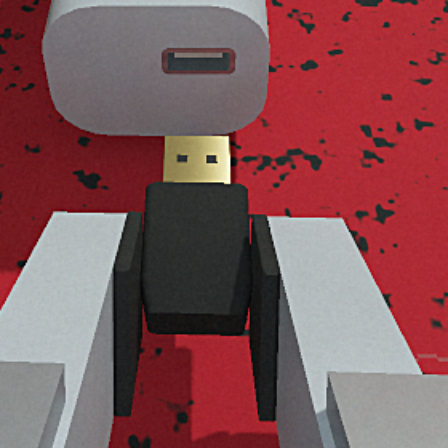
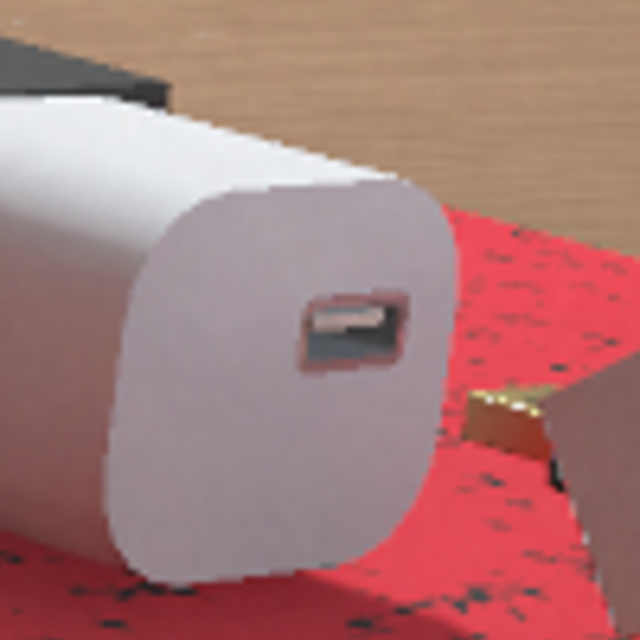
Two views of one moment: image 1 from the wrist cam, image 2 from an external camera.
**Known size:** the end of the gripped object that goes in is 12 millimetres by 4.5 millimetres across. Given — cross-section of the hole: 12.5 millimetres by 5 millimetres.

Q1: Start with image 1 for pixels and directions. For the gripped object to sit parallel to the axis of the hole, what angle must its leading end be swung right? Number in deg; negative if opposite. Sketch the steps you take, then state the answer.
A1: Leading end at [197, 143]
30 mm back along its center line: [196, 287]
If it were straight, that would be at [195, 288]
The difference has a component of 0.7 px right
At about 6.33 px/mm, that's 0.7 / 6.33 = 0.1 mm
Its back end leans asin(0.1 / 30) = 0° that way
So: 0

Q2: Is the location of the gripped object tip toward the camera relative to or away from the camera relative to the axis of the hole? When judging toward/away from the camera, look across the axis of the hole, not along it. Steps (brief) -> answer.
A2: Image 1: leading end at [197, 143], hole at [198, 61]
Image 2: leading end at [505, 411], hole at [353, 332]
Let g be the gap along the axis, d the offset away from image 1's camera, and s the offset to the right in image 1
s ≈ -0.1 mm
In image 1 it looks 15.2 mm out along the axis: 0.69 g + 0.73 d = 15.2
In image 2 it looks 2.9 mm across the axis (down is positive): 0.97 d - 0.24 s = 2.9
Solving: g = 18.9 mm, d = 3.0 mm
So: away

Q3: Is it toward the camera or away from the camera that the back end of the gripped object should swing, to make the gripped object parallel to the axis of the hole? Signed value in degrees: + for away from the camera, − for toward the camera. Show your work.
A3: Leading end at [197, 143]
30 mm back along its center line: [196, 287]
If it were straight, that would be at [195, 288]
The difference has a component of 1.0 px toward the camera
At about 3.32 px/mm, that's 1.0 / 3.32 = 0.3 mm
Its back end leans asin(0.3 / 30) = 1° that way, so its leading end points away from the camera
So: 1
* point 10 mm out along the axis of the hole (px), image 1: [198, 97]
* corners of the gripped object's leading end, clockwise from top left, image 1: [164, 134], [229, 135], [228, 151], [165, 150]
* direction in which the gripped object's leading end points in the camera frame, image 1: [0.04, -0.68, 0.73]
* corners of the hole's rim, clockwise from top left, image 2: [311, 309], [401, 301], [394, 353], [304, 362]
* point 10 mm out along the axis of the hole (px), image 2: [435, 356]
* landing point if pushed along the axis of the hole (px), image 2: [348, 363]
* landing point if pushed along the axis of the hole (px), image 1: [197, 72]
